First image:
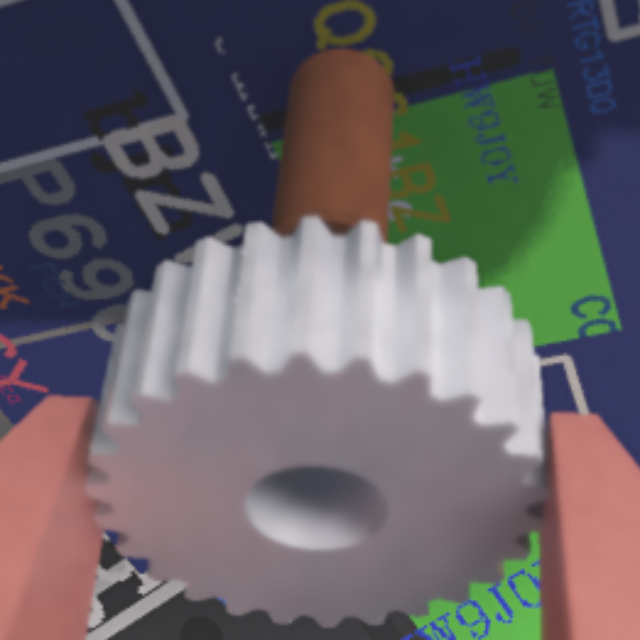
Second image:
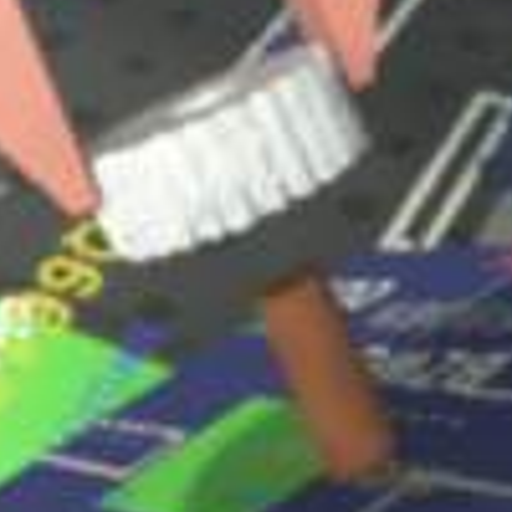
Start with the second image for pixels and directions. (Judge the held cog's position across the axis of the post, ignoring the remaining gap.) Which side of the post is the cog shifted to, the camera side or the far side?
The far side, 1 mm.
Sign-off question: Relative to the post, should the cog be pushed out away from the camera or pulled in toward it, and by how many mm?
In toward the camera, 1 mm
